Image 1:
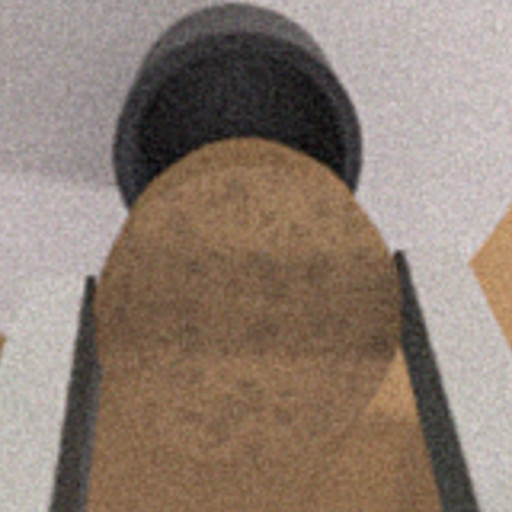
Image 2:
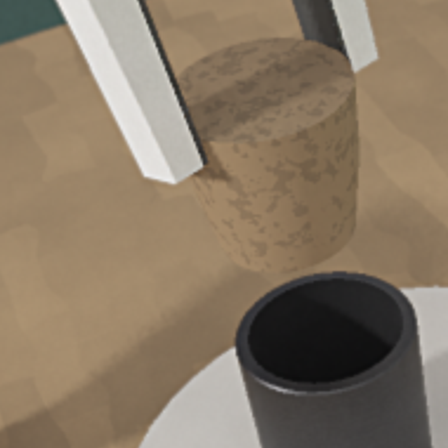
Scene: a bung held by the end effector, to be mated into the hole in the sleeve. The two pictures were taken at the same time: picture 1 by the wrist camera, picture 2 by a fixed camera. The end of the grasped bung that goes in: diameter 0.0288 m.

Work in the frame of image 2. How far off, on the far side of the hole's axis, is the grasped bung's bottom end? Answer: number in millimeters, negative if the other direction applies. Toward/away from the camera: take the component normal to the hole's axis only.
4.4
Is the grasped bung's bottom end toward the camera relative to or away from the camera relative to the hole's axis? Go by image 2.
away
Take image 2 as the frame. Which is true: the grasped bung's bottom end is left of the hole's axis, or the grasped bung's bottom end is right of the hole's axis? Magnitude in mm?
left, 3.0 mm
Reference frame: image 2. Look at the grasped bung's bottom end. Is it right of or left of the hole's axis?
left
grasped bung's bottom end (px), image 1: [244, 236]
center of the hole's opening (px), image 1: [239, 155]
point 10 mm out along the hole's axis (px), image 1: [240, 173]
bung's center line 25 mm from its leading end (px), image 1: [249, 308]
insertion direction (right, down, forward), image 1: [-0.11, -0.15, 0.98]
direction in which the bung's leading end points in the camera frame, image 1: [-0.11, -0.15, 0.98]
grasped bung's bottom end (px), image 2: [288, 229]
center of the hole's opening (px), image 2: [325, 329]
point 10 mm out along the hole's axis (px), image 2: [317, 286]
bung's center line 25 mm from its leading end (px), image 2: [261, 100]
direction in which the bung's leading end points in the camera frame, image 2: [0.11, 0.64, 0.76]
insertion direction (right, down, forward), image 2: [0.11, 0.64, 0.76]
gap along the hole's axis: 20.1 mm
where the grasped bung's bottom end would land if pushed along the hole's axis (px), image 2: [306, 317]
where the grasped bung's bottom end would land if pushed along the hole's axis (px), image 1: [241, 193]
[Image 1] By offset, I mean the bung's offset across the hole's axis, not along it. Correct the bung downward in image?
No
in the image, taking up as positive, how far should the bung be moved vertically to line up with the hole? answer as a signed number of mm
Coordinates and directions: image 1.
+5.3 mm
